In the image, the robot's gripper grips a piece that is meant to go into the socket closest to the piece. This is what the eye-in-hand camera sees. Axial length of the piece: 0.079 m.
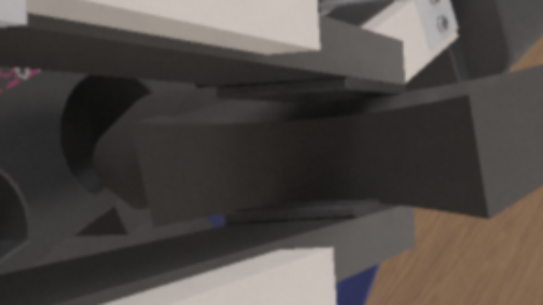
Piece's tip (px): x=119, y=160
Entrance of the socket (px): x=117, y=134
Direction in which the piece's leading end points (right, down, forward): [-0.90, 0.06, 0.44]
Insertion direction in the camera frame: [-0.90, 0.06, 0.44]
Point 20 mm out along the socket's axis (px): x=203, y=127
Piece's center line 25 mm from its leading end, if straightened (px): x=229, y=153
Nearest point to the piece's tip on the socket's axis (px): x=127, y=133
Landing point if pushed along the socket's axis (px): x=108, y=161
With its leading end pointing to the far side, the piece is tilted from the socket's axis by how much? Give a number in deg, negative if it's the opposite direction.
0
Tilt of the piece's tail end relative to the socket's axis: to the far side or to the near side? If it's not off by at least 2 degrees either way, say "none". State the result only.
none
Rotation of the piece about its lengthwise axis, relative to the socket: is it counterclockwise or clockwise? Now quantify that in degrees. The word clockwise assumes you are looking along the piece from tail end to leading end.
14 degrees clockwise
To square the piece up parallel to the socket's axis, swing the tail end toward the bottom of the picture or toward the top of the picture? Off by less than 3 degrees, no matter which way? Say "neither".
neither
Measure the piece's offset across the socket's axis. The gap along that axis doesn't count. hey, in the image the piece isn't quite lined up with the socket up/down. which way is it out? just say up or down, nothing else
down
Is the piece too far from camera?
No
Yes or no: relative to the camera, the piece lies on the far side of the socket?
No
